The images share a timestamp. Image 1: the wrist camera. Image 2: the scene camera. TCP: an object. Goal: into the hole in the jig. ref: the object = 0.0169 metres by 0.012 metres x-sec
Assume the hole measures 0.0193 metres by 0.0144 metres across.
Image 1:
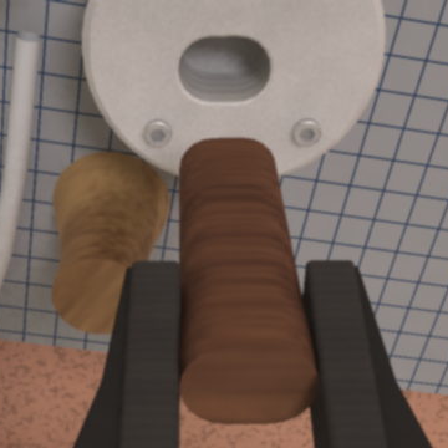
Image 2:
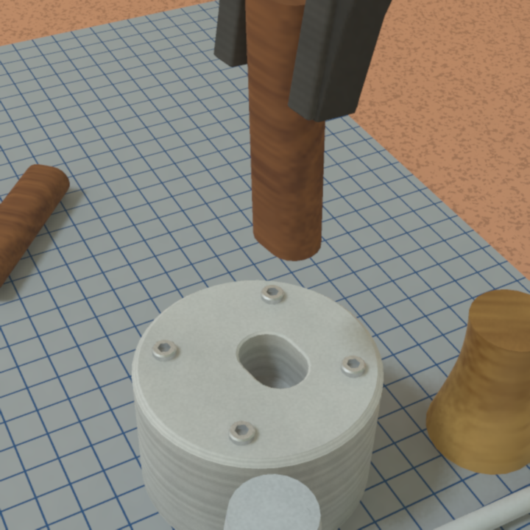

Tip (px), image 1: (227, 169)
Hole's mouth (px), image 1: (224, 71)
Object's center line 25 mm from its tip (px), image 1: (234, 242)
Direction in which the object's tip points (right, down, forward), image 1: [-0.02, -0.56, 0.83]
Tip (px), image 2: (286, 237)
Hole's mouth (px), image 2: (273, 358)
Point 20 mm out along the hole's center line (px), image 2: (275, 300)
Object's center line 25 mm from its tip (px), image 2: (286, 143)
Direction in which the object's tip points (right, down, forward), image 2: [0.02, 0.74, 0.67]
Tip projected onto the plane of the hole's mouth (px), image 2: (280, 356)
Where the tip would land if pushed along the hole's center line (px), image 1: (221, 80)
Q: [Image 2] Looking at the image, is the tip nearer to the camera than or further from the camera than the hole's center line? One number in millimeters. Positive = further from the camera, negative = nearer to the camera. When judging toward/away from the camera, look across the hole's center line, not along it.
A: 0.8
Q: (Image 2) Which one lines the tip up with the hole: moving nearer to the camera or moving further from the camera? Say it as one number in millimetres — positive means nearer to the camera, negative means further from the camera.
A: 0.8
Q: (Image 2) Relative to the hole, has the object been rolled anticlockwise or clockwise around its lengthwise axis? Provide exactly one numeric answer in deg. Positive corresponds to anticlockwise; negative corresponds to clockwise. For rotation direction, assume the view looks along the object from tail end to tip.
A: 0
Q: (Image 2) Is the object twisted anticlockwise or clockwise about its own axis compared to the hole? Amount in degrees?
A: 0°
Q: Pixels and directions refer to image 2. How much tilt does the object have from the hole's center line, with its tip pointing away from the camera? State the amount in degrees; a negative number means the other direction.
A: 1
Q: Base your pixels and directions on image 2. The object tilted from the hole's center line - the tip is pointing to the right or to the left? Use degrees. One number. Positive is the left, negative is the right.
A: -2
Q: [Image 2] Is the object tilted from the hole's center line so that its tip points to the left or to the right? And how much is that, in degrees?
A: 2° right
